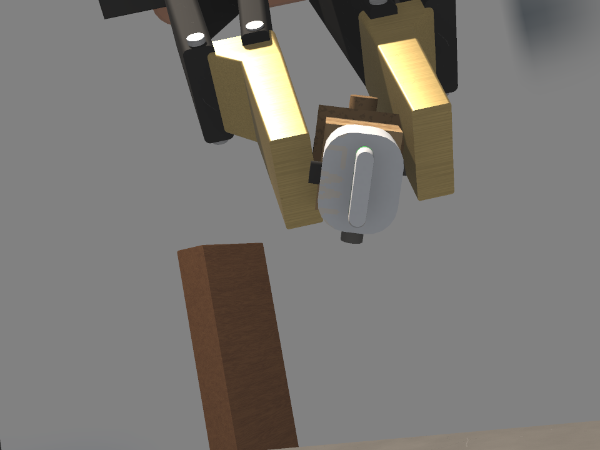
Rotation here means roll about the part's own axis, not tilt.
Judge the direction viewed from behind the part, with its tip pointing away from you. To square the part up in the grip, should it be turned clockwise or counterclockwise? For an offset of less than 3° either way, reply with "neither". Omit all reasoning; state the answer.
clockwise

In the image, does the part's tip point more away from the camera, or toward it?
toward

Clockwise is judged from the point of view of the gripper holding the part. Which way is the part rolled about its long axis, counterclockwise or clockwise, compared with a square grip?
counterclockwise

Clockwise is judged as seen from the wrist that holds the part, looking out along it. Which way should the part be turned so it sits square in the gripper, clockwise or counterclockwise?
clockwise
